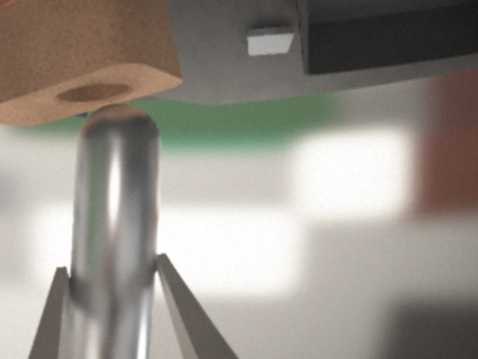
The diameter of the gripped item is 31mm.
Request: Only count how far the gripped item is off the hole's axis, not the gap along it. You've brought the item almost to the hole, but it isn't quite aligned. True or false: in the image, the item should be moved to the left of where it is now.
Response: True
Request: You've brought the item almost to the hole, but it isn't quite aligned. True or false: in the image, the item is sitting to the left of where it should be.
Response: False
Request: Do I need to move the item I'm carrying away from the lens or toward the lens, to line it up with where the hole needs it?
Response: I need to move it away from the lens.
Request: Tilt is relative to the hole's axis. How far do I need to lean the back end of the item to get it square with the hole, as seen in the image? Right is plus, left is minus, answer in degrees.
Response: 10°
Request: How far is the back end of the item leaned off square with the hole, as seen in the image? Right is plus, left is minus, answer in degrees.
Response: -10°
